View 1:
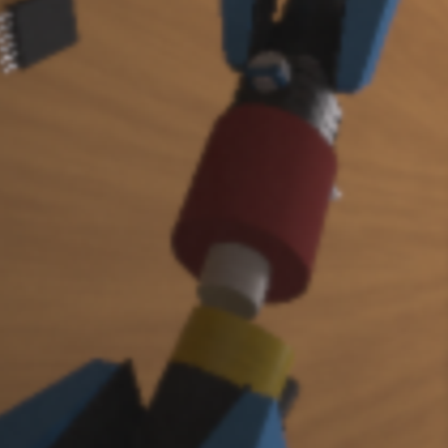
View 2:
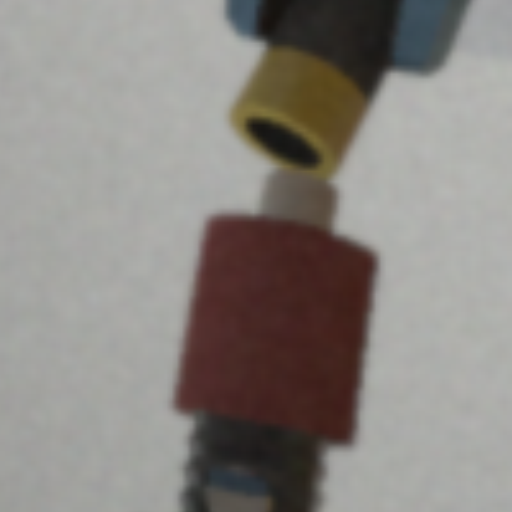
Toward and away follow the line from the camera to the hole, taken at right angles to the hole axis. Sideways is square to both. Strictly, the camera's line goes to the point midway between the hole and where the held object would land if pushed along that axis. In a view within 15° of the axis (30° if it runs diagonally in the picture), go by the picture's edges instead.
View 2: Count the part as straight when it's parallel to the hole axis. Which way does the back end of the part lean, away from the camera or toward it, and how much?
Away from the camera, 5 degrees.
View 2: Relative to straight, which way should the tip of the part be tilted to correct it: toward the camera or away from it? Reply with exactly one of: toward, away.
away
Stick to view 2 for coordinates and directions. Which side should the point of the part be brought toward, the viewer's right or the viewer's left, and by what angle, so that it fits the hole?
The viewer's right, 16°
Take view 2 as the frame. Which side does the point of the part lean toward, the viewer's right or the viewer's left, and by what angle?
The viewer's left, 16°
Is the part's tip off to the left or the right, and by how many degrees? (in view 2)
The left, 16°
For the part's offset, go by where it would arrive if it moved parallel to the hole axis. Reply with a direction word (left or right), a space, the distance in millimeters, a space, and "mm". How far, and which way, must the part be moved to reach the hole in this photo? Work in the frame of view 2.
left 3.3 mm
